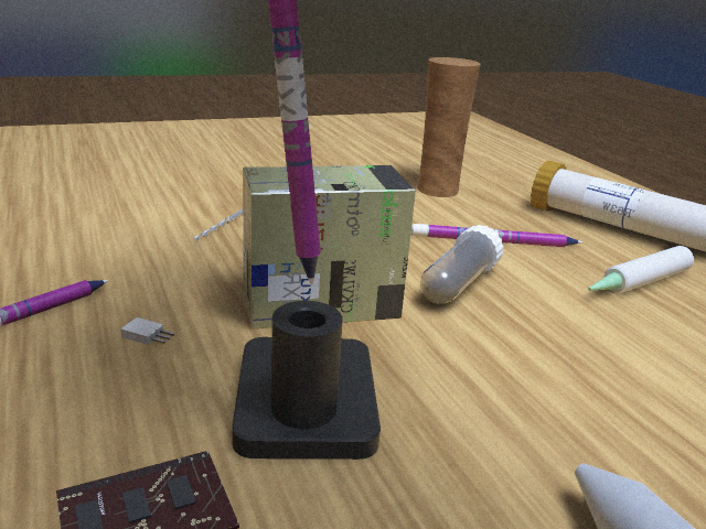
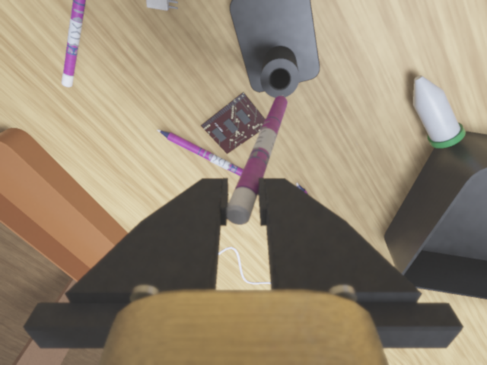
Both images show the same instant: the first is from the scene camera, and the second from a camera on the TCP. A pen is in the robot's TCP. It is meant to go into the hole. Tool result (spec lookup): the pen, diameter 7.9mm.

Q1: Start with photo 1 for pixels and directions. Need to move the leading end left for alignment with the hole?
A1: yes
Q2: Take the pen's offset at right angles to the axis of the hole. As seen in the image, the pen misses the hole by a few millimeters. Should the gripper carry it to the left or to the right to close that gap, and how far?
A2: To the left, 0.9 mm
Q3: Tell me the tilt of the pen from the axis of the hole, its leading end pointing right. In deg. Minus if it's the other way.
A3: 8
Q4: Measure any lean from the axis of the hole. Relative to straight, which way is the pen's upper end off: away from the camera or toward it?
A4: Its upper end is off away from the camera.
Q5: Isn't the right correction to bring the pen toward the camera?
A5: No
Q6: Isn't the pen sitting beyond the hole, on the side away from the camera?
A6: No
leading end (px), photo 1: (311, 284)
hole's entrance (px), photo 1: (307, 317)
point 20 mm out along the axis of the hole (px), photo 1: (309, 266)
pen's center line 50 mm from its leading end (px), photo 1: (296, 133)
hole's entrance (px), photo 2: (279, 79)
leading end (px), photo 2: (283, 96)
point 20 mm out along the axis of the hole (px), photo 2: (279, 89)
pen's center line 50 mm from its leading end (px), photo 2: (269, 132)
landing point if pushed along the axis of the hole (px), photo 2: (282, 87)
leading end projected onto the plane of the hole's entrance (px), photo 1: (309, 325)
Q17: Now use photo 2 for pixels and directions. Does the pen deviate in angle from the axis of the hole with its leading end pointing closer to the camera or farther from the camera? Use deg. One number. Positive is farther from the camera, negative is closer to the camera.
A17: 1
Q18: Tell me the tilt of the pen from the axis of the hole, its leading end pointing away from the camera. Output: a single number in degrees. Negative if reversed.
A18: 1
